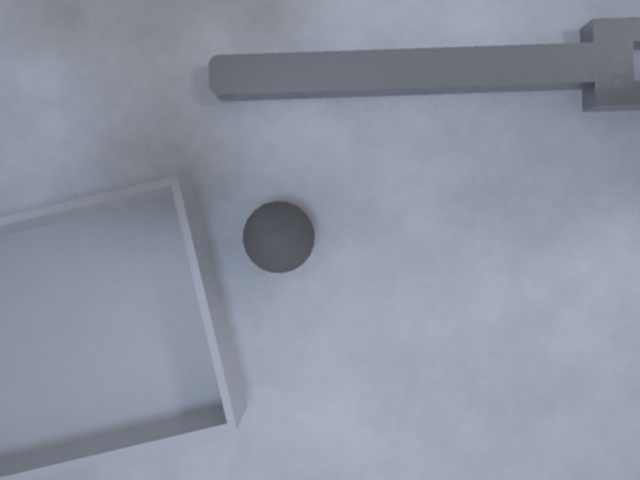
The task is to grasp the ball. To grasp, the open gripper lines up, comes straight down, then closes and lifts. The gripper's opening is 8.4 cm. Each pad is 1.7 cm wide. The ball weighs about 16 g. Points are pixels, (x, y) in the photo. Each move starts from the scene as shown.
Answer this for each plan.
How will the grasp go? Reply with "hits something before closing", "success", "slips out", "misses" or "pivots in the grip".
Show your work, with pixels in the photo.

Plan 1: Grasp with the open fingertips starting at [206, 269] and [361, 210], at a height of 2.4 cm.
Way in: a finger hits the tray at [196, 255].
Answer: hits something before closing

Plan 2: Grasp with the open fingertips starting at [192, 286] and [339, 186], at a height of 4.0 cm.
Way in: clear.
Between the pads: nothing. They close 0.3 cm short of it.
Answer: misses
